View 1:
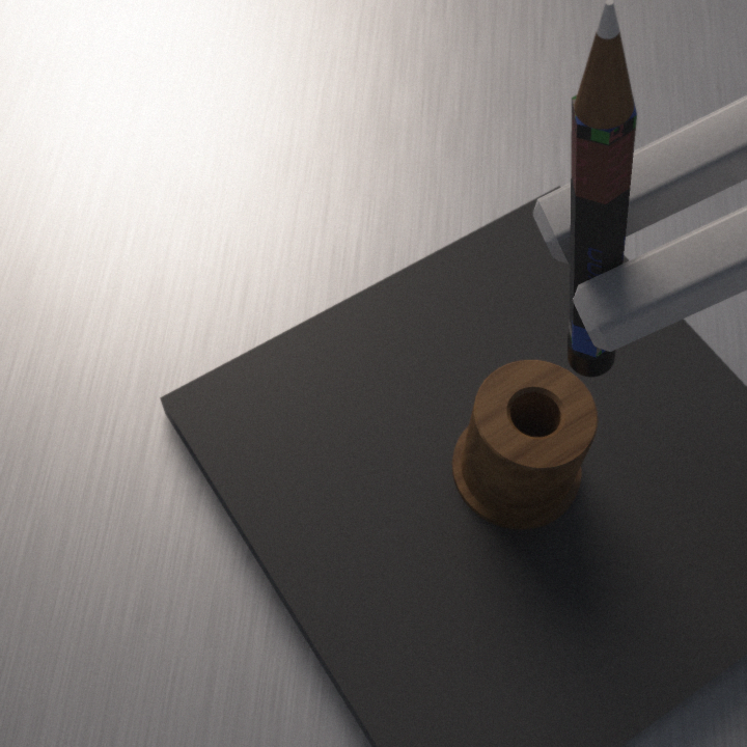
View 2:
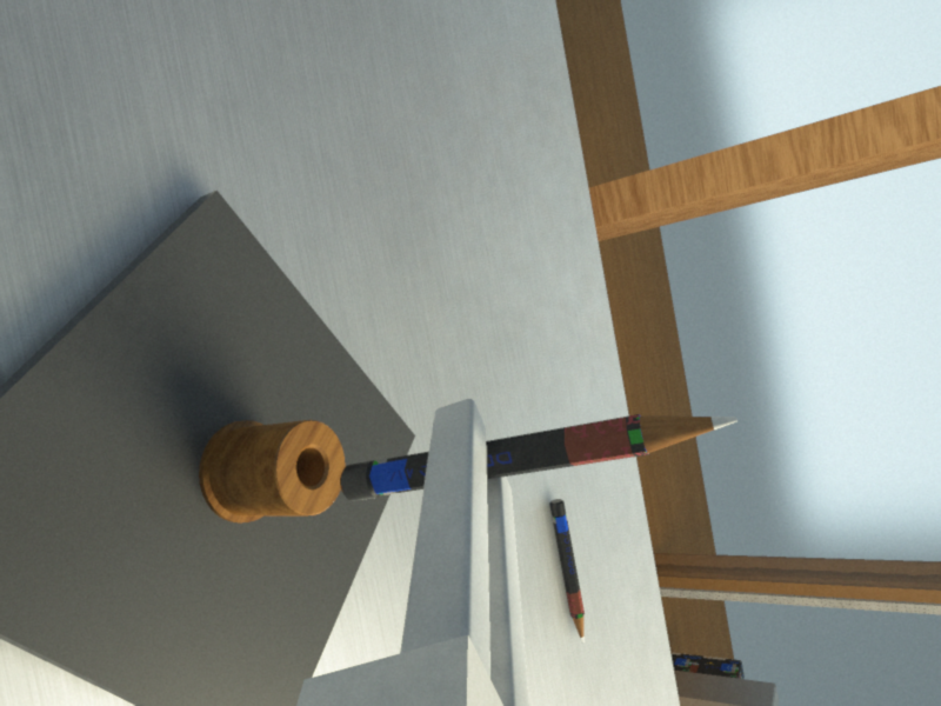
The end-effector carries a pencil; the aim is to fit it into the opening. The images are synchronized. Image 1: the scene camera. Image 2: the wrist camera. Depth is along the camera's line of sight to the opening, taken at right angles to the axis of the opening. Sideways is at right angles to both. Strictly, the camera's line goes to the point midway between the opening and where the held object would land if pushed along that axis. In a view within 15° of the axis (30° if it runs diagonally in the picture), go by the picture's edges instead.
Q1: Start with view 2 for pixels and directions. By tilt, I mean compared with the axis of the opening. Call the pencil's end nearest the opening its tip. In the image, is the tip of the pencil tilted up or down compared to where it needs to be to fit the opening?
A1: down
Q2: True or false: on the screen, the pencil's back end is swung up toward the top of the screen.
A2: True
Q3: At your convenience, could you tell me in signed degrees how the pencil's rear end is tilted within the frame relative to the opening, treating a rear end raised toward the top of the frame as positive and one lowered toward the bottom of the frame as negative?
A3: +5.8°
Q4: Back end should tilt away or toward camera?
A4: toward
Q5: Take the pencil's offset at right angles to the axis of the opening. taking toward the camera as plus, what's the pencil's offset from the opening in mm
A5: +7 mm
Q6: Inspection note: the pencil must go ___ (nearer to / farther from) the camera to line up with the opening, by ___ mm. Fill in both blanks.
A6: Farther from, 7 mm
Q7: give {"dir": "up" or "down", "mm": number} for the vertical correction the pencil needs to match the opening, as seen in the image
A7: {"dir": "up", "mm": 5}
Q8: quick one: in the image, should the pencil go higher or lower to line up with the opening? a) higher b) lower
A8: a
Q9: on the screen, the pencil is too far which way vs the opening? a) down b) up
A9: a
